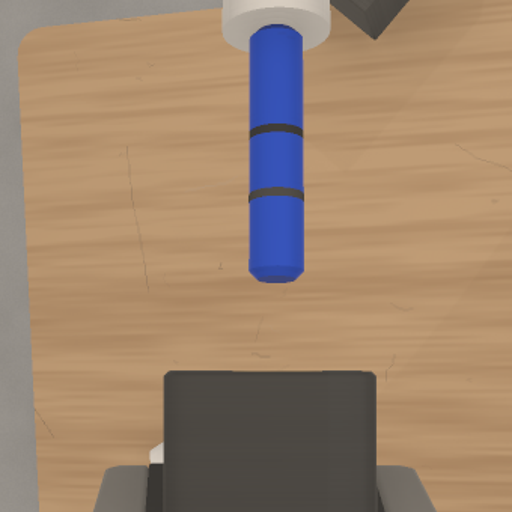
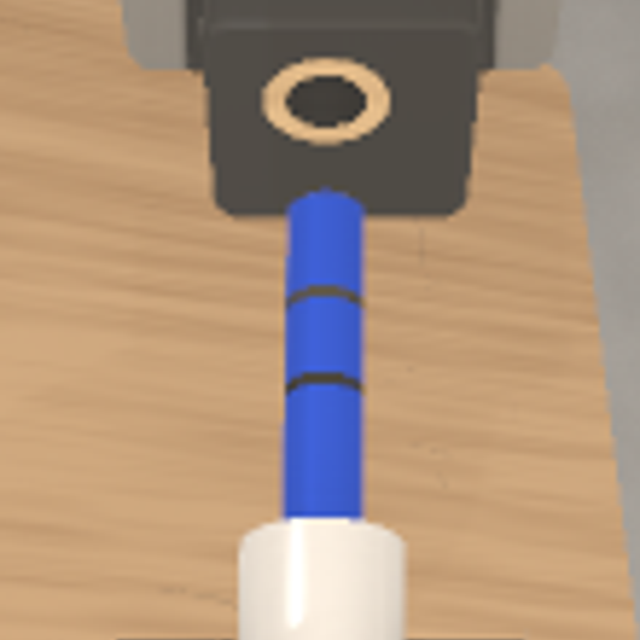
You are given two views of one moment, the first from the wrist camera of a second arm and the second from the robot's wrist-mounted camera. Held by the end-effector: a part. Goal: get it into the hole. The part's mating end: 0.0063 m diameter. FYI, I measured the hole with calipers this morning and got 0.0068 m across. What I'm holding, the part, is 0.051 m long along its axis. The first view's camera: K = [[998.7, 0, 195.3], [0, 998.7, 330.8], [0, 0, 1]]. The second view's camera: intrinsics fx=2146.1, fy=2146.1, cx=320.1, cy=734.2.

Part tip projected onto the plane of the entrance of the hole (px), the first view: (276, 370)
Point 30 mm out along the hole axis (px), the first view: (275, 110)
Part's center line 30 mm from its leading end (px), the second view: (322, 548)
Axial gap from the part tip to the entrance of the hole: 10 mm
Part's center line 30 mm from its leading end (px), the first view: (276, 32)
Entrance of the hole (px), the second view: (326, 101)
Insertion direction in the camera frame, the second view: [0.00, -0.92, 0.38]
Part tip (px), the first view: (276, 279)

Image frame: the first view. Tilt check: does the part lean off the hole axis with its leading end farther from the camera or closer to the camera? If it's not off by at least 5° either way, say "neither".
Closer

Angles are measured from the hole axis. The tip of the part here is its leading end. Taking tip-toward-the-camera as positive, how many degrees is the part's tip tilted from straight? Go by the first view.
7 degrees
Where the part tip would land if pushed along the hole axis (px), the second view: (326, 100)
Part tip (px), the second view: (326, 204)
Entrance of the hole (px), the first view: (276, 370)
